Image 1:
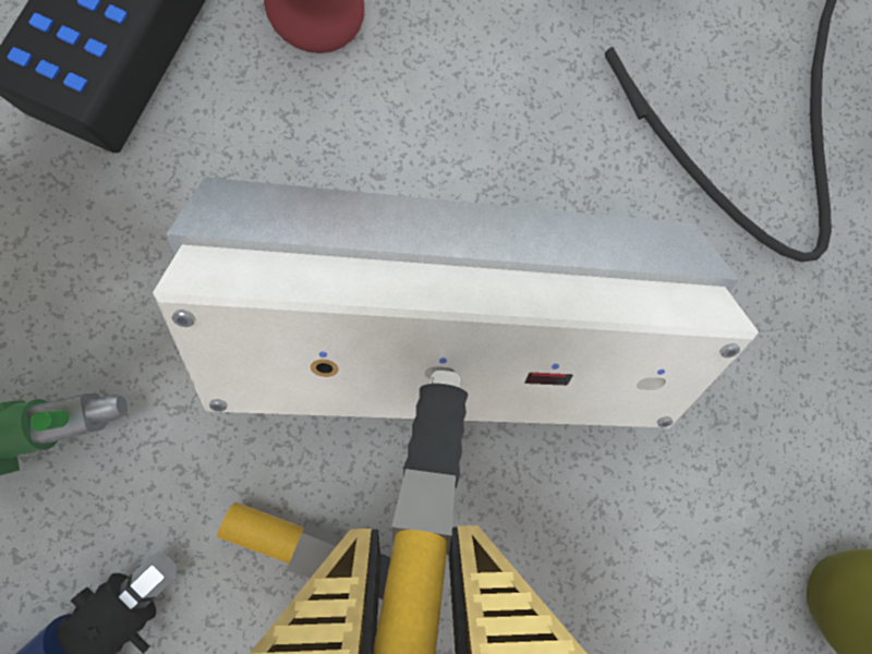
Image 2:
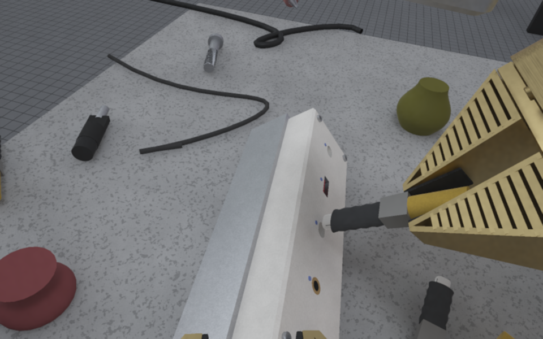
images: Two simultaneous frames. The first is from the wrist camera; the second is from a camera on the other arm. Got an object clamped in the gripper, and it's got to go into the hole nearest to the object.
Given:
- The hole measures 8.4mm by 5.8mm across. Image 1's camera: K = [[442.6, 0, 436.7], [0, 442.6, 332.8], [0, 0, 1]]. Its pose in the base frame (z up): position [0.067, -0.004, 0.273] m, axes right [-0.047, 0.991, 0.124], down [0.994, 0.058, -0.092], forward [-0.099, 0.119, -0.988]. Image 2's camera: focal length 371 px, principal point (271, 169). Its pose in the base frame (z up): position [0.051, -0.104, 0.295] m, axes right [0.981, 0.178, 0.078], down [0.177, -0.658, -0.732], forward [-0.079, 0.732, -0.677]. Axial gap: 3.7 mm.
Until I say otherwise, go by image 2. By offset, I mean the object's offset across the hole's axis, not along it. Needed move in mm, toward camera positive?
-1.8 mm
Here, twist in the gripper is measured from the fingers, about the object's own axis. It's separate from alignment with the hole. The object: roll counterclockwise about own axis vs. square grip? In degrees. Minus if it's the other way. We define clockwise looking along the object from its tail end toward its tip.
0
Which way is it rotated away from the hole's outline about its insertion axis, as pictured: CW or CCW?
CCW
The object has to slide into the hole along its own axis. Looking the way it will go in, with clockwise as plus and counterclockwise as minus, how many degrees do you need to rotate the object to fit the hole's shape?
+5°
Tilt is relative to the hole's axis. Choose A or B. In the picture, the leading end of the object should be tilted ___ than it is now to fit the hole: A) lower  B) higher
A
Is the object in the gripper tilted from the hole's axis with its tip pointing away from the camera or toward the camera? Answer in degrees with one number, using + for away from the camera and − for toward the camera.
8
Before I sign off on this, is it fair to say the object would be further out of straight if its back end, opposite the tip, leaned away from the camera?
No
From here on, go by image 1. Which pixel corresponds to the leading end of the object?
(445, 376)
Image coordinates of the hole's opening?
(440, 373)
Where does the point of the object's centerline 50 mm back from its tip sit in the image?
(413, 591)
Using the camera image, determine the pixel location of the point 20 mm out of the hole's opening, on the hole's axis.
(443, 440)
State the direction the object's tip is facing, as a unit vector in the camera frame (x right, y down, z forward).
[0.13, -0.68, 0.72]
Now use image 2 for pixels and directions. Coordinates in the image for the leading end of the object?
(325, 222)
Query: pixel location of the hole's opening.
(321, 229)
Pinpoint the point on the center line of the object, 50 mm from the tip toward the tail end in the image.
(433, 205)
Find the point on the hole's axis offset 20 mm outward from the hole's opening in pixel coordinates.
(360, 219)
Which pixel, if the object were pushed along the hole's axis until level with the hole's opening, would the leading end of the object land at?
(318, 224)
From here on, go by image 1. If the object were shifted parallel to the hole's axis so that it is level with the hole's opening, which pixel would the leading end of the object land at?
(445, 365)
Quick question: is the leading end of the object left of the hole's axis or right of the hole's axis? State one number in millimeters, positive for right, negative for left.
1.5
